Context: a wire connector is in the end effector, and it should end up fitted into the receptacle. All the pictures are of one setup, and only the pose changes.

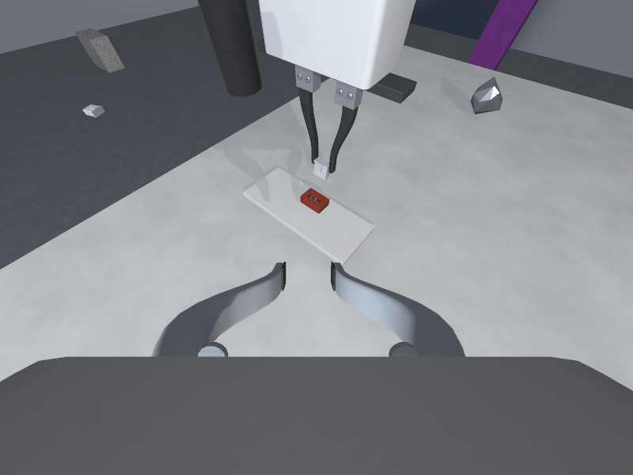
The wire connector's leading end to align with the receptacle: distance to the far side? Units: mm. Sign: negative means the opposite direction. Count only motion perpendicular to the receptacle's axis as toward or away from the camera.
-33

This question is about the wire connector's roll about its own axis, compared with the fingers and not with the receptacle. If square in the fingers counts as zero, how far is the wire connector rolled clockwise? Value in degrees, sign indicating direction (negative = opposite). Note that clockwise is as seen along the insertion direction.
0

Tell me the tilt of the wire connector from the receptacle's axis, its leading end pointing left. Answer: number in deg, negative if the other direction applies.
2

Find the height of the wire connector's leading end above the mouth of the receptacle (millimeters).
0 mm

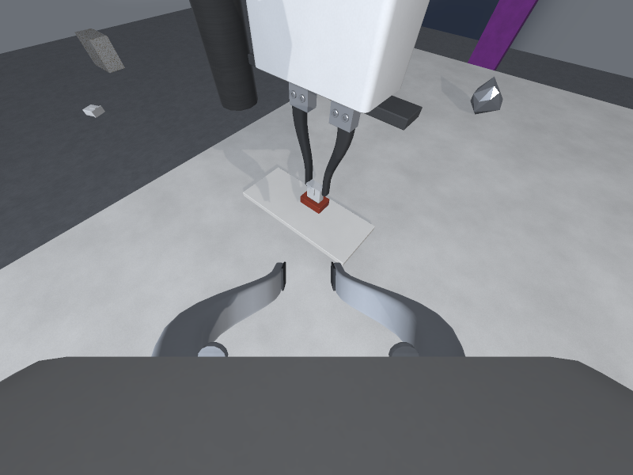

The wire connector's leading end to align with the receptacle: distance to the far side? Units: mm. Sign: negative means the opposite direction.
0

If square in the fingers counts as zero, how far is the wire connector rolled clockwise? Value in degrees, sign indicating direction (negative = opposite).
0

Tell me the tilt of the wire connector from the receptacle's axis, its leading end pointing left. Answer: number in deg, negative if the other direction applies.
0

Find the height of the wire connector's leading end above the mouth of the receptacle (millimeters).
0 mm

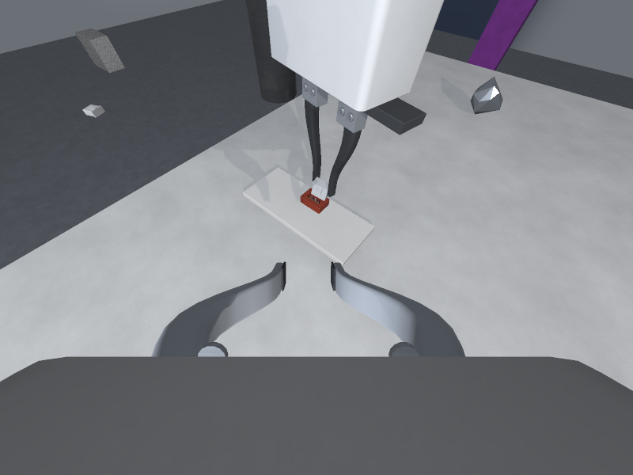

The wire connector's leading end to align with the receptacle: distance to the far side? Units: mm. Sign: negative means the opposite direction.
-1

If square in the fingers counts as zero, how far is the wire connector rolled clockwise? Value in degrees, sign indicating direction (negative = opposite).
-24

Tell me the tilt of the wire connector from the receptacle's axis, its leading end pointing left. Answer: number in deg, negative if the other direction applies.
8

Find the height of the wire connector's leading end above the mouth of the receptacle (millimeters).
3 mm

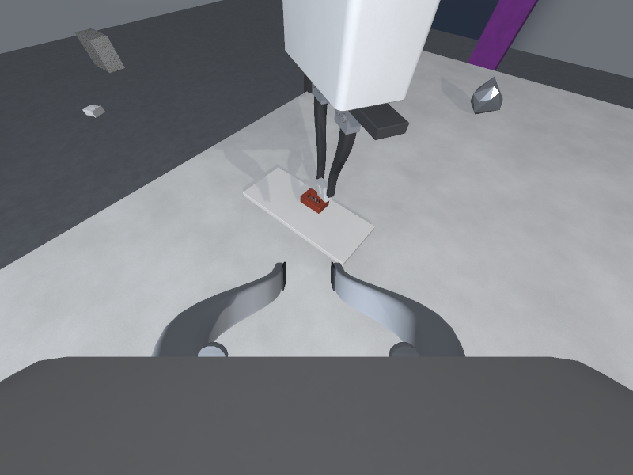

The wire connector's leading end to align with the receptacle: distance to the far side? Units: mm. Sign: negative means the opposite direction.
2

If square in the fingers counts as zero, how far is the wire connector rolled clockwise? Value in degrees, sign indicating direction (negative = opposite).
-7

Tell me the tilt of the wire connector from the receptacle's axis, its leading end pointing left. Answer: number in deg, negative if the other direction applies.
-12

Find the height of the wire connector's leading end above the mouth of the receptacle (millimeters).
4 mm

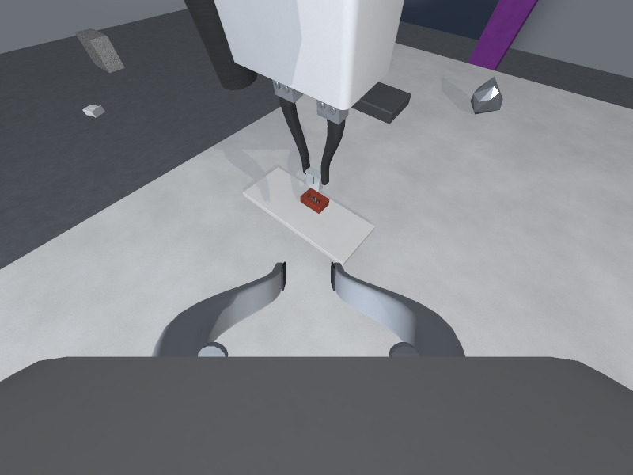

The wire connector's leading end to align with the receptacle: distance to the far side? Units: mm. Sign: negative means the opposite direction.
-6

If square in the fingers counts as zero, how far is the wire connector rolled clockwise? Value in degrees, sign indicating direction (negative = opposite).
-1

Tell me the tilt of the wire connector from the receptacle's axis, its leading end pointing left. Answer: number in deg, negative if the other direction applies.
0

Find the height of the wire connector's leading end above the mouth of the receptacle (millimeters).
10 mm

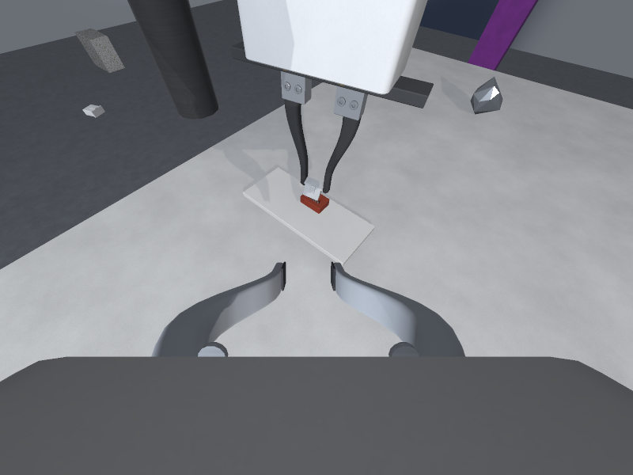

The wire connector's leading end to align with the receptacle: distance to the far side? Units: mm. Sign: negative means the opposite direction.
5

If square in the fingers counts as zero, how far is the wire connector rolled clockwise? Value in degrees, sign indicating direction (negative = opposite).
-6

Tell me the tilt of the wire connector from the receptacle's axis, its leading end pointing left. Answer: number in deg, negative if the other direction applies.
9

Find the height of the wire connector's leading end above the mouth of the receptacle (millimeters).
8 mm

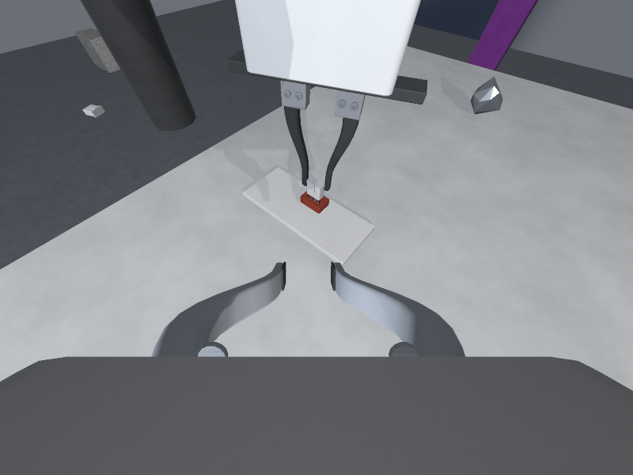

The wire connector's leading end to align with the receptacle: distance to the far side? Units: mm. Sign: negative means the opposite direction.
0

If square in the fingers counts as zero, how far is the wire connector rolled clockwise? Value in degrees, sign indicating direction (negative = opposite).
23

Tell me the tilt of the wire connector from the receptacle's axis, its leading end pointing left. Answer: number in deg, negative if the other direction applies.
0

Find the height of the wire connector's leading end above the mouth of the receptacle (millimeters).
4 mm

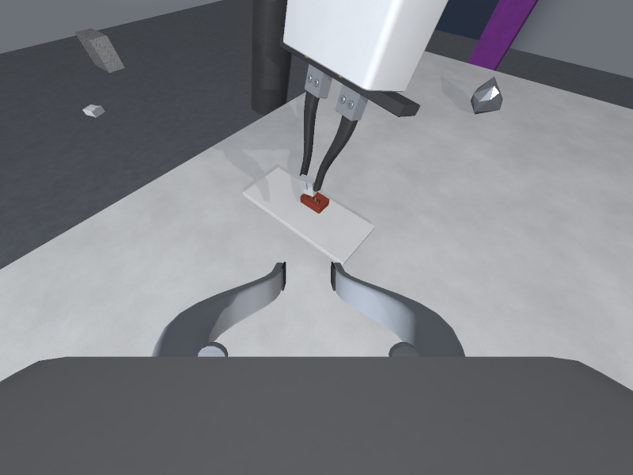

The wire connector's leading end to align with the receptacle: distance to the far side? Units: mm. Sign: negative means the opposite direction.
-5

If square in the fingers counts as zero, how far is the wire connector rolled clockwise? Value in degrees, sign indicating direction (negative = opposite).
-19

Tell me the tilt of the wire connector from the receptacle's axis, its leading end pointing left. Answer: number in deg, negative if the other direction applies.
-7

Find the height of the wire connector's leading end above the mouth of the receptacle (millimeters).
2 mm
